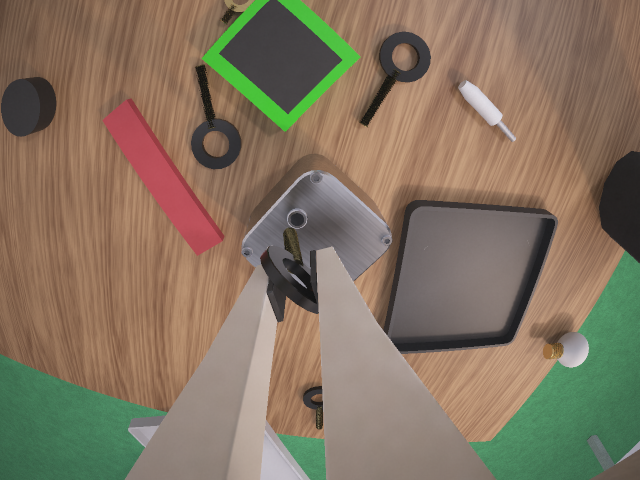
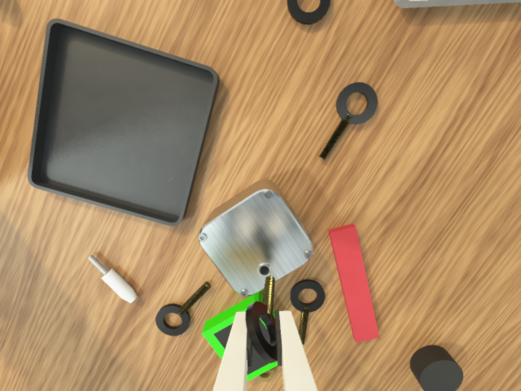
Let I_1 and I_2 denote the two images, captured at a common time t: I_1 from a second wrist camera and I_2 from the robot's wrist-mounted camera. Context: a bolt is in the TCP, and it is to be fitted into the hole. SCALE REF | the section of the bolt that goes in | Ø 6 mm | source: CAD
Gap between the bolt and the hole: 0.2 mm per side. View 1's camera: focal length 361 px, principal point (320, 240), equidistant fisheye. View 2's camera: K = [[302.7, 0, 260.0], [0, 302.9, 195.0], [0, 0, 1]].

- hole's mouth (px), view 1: (297, 219)
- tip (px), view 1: (290, 233)
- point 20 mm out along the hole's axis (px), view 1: (297, 238)
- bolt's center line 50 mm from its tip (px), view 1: (298, 289)
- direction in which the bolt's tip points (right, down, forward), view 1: [-0.13, -0.35, 0.93]
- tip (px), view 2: (270, 279)
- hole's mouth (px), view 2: (264, 270)
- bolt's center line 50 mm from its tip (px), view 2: (263, 343)
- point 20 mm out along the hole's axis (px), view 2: (264, 286)
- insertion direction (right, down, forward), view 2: [0.00, -0.23, 0.97]
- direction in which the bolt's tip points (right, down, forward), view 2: [0.09, -0.30, 0.95]
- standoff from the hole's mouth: 12.2 mm
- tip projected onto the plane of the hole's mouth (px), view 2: (269, 269)
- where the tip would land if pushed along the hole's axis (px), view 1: (290, 222)
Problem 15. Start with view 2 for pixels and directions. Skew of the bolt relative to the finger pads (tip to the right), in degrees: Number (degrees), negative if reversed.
5
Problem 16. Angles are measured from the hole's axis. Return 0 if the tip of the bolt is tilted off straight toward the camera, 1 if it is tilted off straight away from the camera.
0
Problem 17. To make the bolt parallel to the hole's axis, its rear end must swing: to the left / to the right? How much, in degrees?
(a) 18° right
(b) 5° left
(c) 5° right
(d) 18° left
c
